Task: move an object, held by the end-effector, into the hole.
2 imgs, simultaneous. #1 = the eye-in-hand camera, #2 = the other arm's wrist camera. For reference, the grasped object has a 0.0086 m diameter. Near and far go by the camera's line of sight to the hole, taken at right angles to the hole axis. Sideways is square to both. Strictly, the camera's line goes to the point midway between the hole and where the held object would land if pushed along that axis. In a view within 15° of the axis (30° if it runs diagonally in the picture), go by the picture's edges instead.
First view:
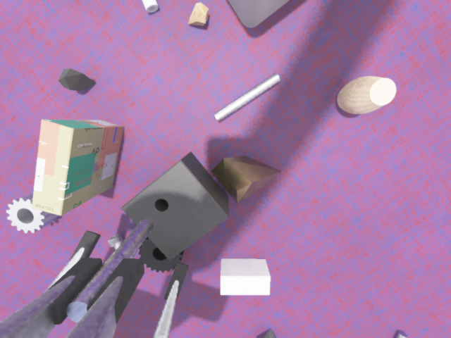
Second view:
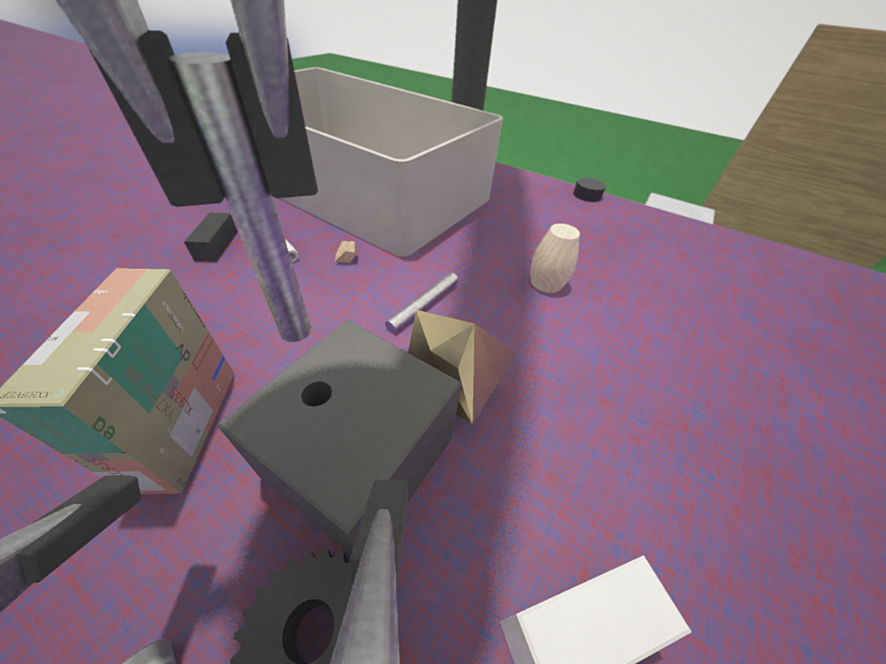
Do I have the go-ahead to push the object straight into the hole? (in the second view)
Yes. It's lined up and straight, so push it straight in.
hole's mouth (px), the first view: (161, 205)
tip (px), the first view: (146, 225)
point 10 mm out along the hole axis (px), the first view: (157, 210)
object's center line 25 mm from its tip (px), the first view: (128, 248)
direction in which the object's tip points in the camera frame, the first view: [0.00, -0.21, 0.98]
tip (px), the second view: (295, 330)
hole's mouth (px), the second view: (316, 393)
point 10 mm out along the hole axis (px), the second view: (310, 376)
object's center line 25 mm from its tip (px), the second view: (270, 256)
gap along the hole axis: 32 mm
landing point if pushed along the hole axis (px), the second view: (317, 393)
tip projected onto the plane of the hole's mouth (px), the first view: (161, 205)
